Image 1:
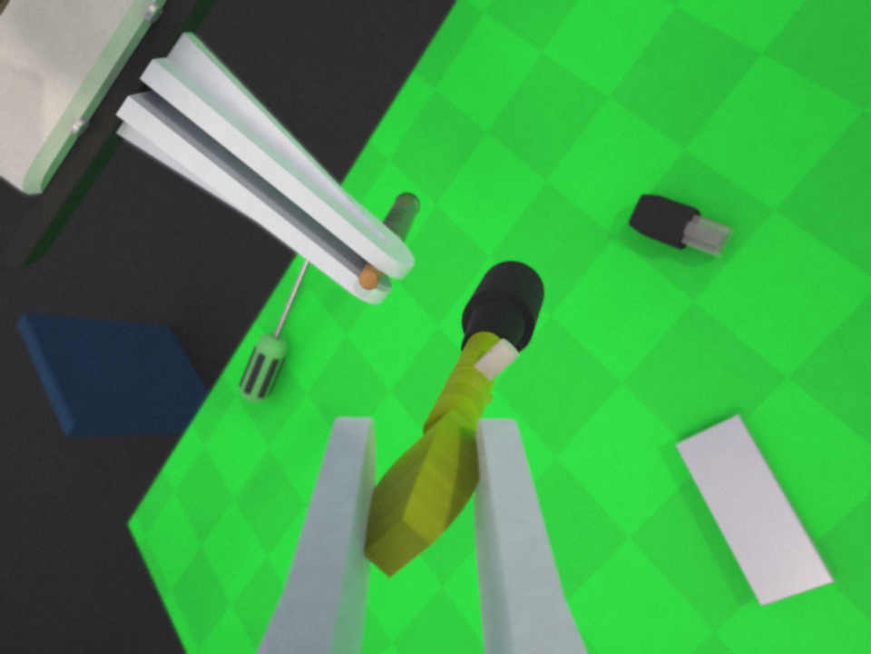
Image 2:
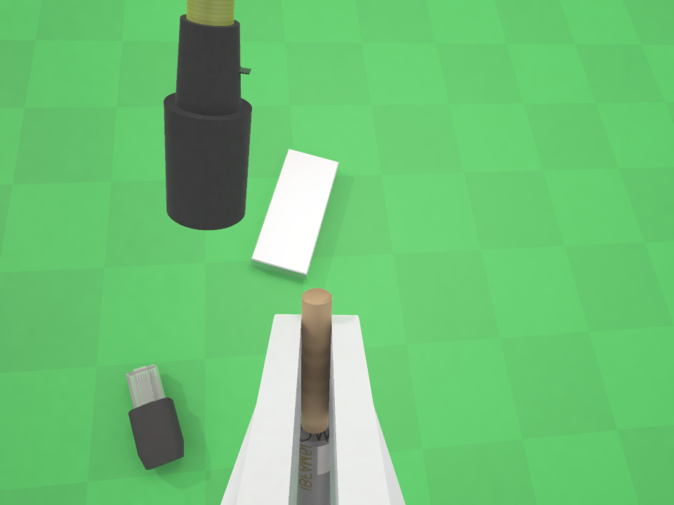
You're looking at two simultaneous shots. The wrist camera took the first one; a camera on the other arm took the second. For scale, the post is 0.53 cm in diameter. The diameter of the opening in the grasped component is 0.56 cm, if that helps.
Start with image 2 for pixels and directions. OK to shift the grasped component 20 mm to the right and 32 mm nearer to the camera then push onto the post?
No. Swing the grasped component's rear end 6° to the left and 8° further from the camera, pivoting on its leading end. Then make that move, and push it straight on.
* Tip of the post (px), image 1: (368, 281)
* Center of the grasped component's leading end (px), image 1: (512, 291)
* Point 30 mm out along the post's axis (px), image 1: (347, 322)
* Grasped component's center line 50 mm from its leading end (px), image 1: (475, 373)
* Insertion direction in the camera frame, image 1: [0.07, -0.35, 0.93]
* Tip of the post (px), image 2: (316, 294)
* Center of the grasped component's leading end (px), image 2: (206, 210)
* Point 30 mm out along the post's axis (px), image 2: (319, 117)
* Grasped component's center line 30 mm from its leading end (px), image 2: (209, 69)
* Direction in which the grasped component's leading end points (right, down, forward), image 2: [-0.14, 0.83, 0.54]
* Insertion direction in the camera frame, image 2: [-0.03, 0.90, 0.43]
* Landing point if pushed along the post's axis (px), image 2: (207, 225)
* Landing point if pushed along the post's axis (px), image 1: (511, 287)
